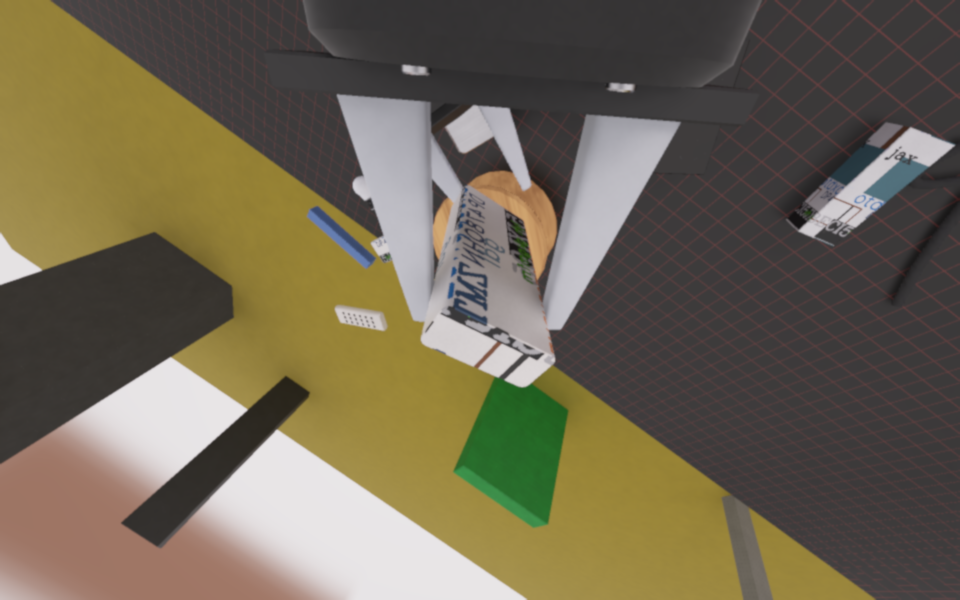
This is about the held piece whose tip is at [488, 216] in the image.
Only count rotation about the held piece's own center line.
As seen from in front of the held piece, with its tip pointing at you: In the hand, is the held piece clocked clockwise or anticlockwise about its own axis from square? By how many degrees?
anticlockwise, 29°
